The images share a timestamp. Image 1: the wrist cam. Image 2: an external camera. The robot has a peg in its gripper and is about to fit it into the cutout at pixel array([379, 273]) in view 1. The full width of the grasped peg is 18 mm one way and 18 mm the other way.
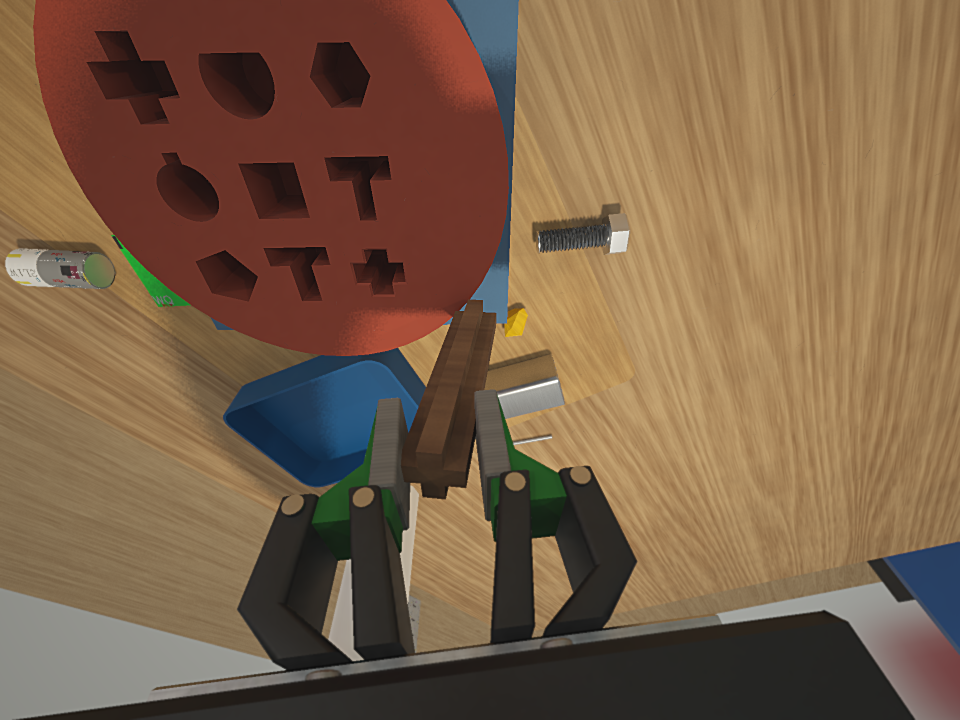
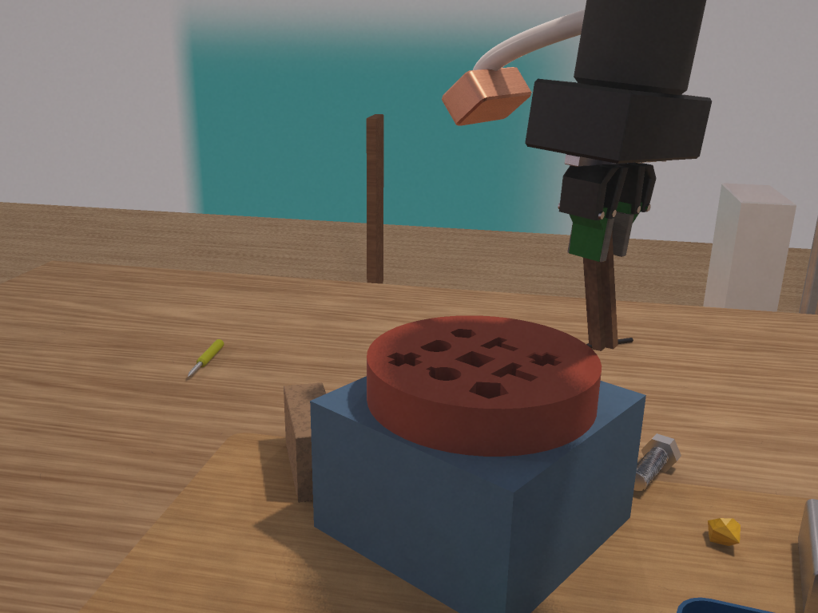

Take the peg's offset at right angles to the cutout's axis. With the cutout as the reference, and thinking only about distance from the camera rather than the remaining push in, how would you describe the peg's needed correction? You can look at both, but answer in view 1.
Closer to the camera
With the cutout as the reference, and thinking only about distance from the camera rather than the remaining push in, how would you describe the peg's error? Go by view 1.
Further from the camera than the target
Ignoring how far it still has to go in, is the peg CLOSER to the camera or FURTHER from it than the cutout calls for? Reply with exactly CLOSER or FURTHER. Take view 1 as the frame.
FURTHER
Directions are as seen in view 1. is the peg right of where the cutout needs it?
yes
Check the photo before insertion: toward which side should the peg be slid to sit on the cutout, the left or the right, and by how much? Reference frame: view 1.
The left, 43.0 mm
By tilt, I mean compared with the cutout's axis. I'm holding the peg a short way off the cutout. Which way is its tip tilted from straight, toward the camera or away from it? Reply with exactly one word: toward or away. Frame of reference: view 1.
away
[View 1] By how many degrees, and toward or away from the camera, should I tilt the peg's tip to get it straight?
3.2 degrees, toward the camera.
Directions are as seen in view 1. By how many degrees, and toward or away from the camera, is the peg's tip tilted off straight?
3.2 degrees, away from the camera.
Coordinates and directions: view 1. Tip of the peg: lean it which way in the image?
Left
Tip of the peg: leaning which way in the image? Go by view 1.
Right
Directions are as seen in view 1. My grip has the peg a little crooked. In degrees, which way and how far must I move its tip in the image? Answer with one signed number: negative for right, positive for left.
9.3°
